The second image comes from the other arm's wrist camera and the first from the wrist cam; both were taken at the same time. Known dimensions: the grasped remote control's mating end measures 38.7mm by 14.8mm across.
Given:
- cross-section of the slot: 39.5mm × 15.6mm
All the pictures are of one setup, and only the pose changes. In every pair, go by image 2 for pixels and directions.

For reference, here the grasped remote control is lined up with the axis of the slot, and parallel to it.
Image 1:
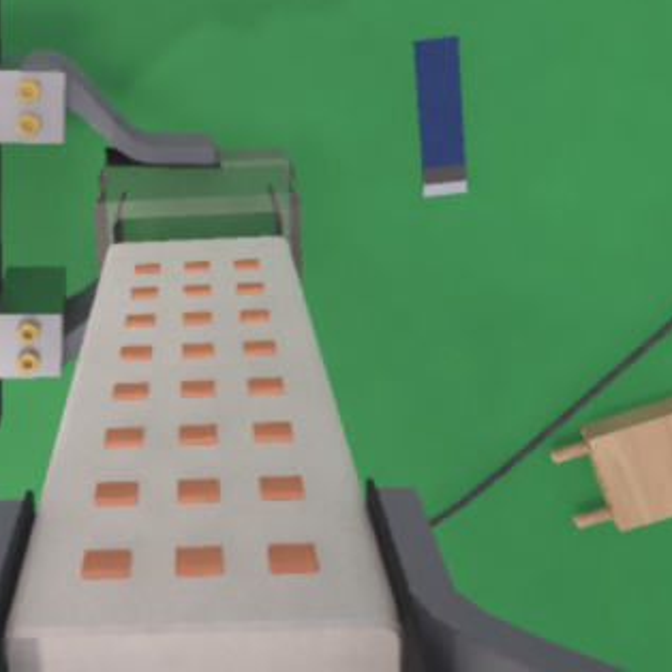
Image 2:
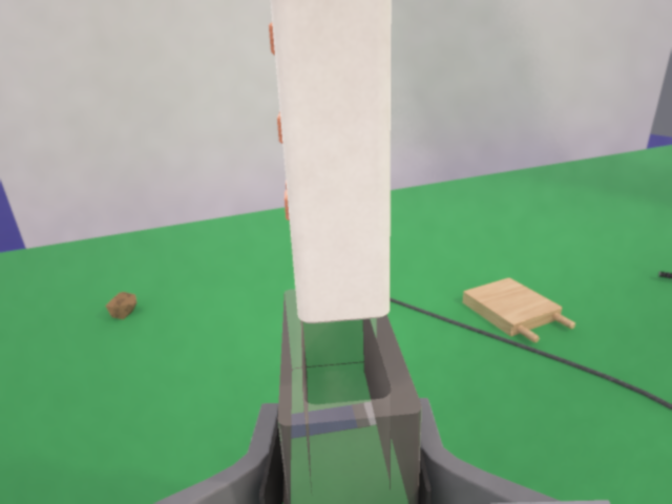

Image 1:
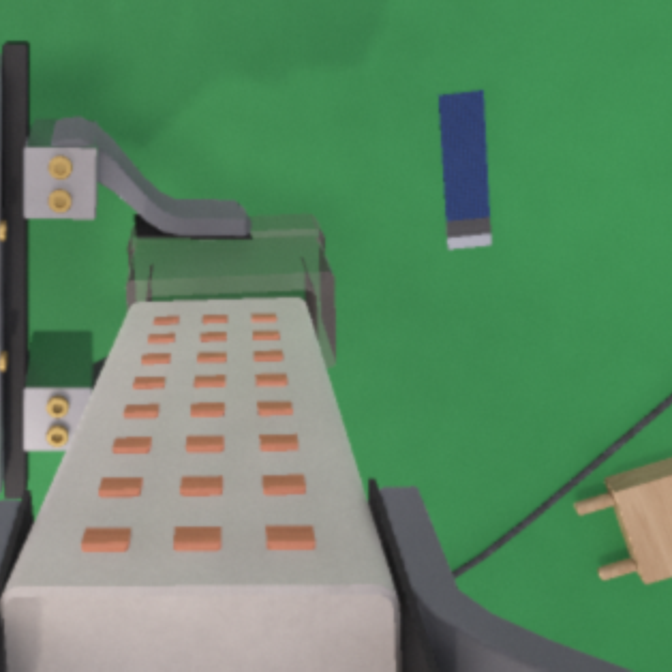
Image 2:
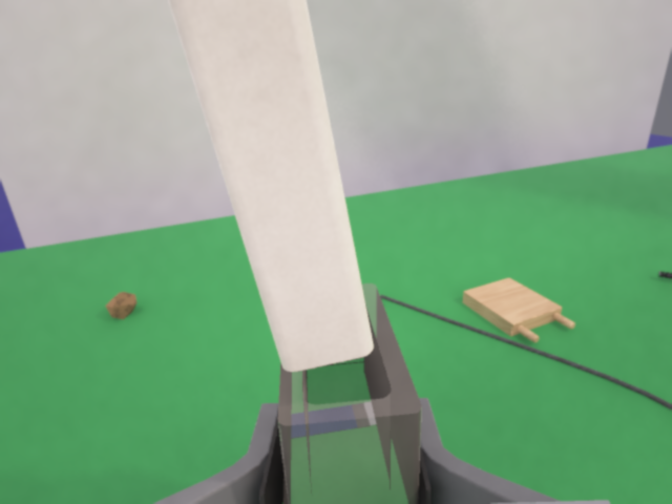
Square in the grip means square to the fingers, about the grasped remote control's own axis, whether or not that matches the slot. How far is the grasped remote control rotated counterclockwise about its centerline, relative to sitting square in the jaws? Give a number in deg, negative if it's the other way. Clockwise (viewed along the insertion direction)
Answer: -0.2
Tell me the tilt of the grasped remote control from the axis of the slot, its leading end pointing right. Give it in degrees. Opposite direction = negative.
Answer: 8.7
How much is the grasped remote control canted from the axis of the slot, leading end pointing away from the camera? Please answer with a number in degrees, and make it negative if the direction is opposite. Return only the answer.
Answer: 2.5
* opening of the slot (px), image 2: [338, 337]

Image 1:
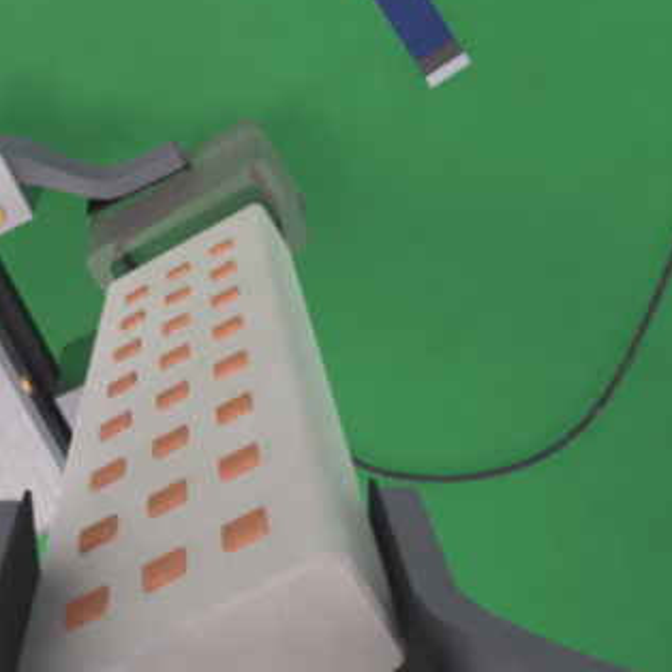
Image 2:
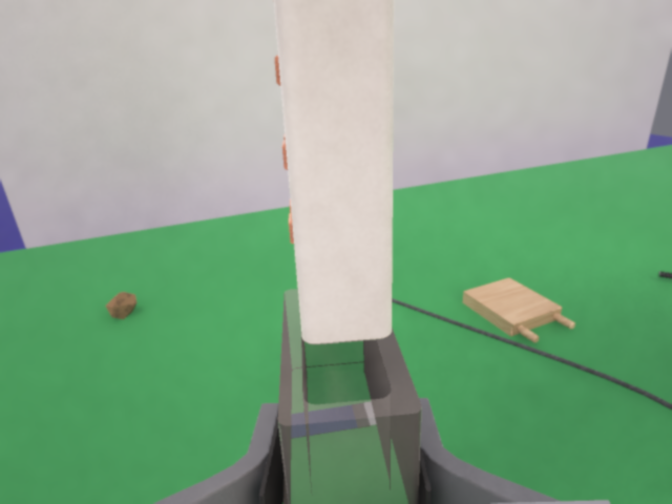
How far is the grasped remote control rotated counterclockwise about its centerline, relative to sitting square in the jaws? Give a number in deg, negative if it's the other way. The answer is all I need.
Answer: 27.7
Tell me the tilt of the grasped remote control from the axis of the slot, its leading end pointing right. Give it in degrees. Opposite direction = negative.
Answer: 0.0
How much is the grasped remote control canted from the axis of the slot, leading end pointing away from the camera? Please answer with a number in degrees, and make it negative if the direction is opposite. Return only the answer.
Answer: 0.0
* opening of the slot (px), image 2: [338, 337]
